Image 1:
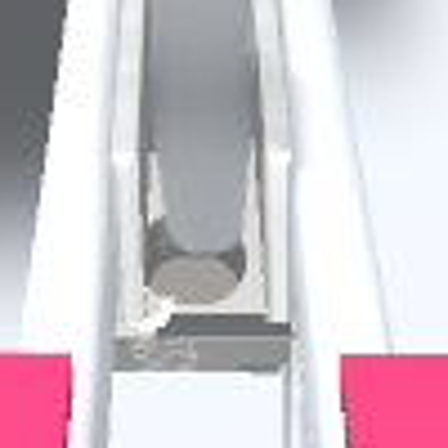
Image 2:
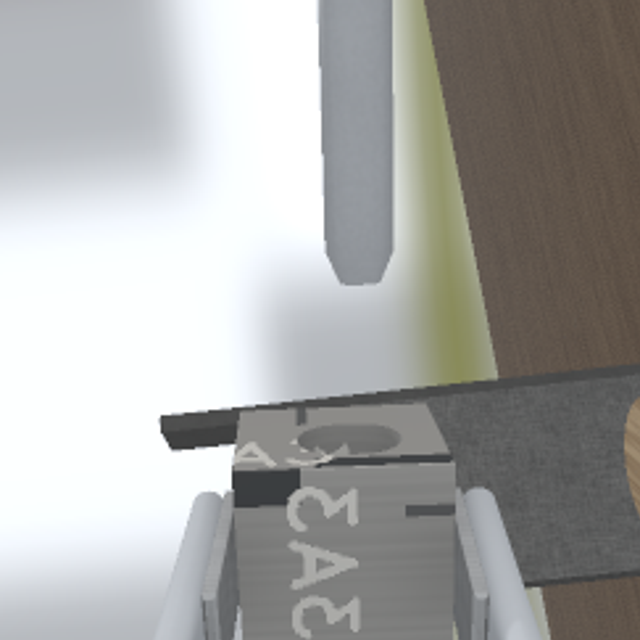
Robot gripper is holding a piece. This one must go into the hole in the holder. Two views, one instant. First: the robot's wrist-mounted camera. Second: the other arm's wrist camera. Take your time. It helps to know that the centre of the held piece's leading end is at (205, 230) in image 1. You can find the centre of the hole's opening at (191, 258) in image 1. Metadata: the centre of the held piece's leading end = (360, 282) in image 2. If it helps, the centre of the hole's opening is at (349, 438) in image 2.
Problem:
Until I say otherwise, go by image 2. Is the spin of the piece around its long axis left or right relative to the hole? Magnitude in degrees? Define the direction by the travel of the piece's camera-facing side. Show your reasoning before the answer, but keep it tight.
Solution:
Across its leading end, its midline runs from (339, 283) to (380, 281)
Matched to the hole, that would run from (339, 283) to (380, 281)
So it's rolled about 0°
Answer: 0°
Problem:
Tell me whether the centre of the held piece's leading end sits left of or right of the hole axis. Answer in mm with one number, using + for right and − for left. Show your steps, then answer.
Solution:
Leading end at (360, 282), hole at (349, 438)
Gap along the axis ≈ 20.6 mm
Pushed straight in, it lands at (363, 438)
Its miss has a component of 13.8 px right
Scale that way ≈ 7.65 px/mm
Offset = 13.8 / 7.65 = 1.8 mm
Answer: 1.8
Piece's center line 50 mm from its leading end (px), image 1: (201, 125)
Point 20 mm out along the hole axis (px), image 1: (189, 229)
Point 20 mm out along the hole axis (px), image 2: (345, 287)
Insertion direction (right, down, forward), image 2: [0.05, 0.96, 0.29]
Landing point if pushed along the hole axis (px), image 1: (206, 259)
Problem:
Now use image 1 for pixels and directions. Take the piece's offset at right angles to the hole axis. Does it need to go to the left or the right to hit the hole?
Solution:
left
